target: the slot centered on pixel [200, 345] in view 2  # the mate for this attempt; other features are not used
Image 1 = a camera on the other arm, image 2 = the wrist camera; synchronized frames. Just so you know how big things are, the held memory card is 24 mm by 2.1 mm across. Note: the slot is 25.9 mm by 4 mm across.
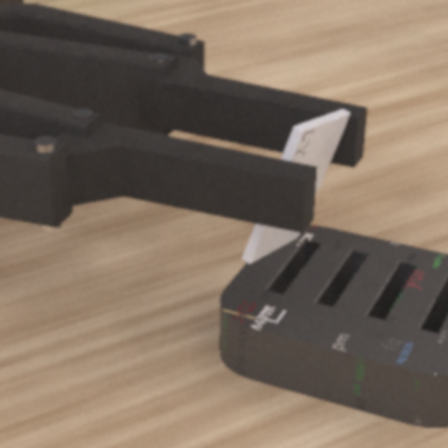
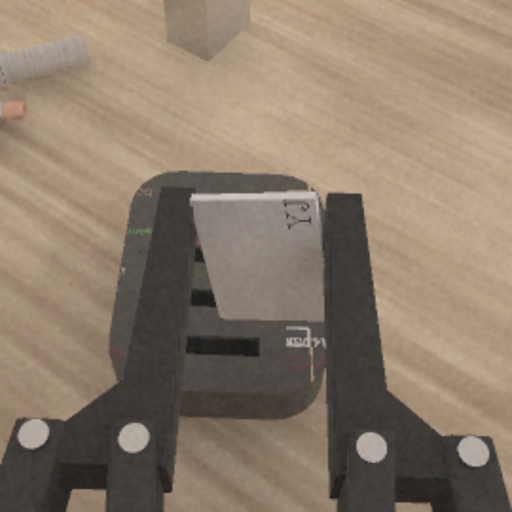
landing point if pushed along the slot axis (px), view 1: (269, 299)
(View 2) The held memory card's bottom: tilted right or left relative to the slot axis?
right
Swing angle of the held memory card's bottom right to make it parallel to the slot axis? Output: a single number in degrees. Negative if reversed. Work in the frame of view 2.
-10
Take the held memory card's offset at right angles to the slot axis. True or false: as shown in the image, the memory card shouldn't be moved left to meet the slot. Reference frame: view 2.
False
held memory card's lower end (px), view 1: (271, 248)
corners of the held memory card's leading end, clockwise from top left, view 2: (222, 312), (333, 314), (332, 322), (220, 319)
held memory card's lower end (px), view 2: (276, 317)
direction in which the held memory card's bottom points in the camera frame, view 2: [0.17, 0.79, 0.59]
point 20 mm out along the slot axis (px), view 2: (196, 299)
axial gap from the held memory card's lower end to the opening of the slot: 14 mm
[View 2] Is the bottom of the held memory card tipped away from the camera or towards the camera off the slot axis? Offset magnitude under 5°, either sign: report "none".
towards
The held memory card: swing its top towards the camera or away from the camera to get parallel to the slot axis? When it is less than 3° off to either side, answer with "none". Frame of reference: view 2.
towards
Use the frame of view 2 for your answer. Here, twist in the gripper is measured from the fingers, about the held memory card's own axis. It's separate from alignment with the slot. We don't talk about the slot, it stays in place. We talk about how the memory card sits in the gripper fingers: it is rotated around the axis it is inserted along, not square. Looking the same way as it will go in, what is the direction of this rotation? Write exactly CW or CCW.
CW
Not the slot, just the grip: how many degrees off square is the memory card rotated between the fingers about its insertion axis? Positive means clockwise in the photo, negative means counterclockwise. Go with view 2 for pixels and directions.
9°
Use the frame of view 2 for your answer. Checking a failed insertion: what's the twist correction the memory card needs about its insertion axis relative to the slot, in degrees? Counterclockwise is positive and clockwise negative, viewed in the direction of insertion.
7°
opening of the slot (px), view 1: (294, 264)
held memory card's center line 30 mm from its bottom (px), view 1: (320, 127)
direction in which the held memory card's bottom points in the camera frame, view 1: [-0.31, 0.82, 0.48]
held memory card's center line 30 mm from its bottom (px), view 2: (253, 204)
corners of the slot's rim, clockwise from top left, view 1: (306, 238), (321, 241), (282, 293), (266, 289)
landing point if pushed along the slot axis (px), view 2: (274, 347)
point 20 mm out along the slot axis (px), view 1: (298, 191)
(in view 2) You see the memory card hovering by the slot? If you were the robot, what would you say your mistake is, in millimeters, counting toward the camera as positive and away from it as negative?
+1 mm
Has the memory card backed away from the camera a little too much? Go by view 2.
No
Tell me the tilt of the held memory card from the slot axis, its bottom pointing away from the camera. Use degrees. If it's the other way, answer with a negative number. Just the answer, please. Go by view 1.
-5
